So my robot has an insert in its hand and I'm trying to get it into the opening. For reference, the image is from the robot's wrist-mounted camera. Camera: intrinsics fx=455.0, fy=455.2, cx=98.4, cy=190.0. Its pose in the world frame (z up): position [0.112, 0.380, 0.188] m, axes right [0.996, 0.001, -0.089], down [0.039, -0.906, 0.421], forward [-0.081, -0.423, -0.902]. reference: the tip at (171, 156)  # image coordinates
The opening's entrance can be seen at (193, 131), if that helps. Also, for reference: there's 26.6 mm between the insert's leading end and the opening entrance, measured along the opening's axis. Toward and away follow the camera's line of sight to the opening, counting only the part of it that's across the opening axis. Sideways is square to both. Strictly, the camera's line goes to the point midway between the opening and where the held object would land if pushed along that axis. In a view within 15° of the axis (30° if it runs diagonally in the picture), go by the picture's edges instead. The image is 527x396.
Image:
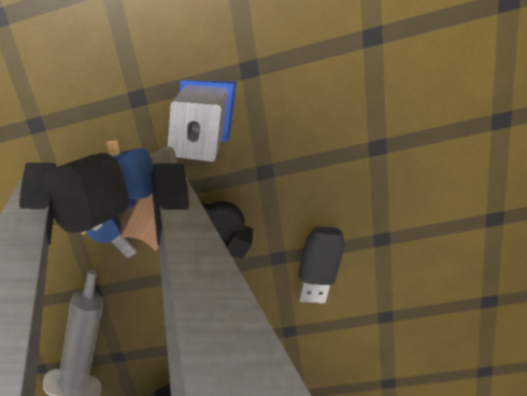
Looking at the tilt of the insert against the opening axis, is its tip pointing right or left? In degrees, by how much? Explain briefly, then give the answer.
Tip at (171, 156)
30 mm back along its center line: (104, 184)
If it were straight, that would be at (148, 196)
The difference has a component of 45.7 px left
At about 3.88 px/mm, that's 45.7 / 3.88 = 11.8 mm
Its rear end leans asin(11.8 / 30) = 23° that way, so its tip points right
Answer: right, 23°
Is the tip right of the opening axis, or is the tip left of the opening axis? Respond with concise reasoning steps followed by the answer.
Tip at (171, 156), opening at (193, 131)
Gap along the axis ≈ 26.6 mm
Pushed straight in, it lands at (185, 131)
Its miss has a component of 6.7 px left
Scale that way ≈ 2.82 px/mm
Offset = 6.7 / 2.82 = 2.4 mm
Answer: left
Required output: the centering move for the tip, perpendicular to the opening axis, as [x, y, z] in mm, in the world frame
[2.5, 0.1, 0.6]
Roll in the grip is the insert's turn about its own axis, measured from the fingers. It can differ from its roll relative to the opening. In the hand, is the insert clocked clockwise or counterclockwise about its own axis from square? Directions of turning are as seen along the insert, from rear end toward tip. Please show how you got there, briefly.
Across its tip, its midline runs from (169, 146) to (174, 166)
Square in the fingers, that would run from (172, 146) to (170, 166)
So it's rolled about 22° counterclockwise
Answer: counterclockwise
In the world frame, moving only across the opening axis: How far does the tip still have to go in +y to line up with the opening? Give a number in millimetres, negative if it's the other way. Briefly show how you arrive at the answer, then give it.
Move right ≈ 2.4 mm, along [0.90, -0.38, 0.22]
Move away from the camera ≈ -1.1 mm, along [-0.37, -0.92, -0.09]
y: 2.4 × -0.38 + -1.1 × -0.92 = 0.1 mm
Answer: 0.1
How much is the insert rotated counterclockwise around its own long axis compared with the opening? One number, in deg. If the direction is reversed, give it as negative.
22
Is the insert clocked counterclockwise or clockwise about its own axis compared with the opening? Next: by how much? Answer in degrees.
counterclockwise, 22°
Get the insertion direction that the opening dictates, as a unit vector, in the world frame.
[0.24, 0.00, -0.97]
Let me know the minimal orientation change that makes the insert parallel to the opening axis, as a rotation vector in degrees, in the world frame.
[0, 25, 0]
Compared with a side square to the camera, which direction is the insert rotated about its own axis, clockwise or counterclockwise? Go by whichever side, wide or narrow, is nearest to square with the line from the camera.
clockwise
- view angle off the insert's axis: 39°
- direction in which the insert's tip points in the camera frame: [0.69, -0.30, 0.66]
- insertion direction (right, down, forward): [0.33, -0.40, 0.86]
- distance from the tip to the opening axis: 2.6 mm
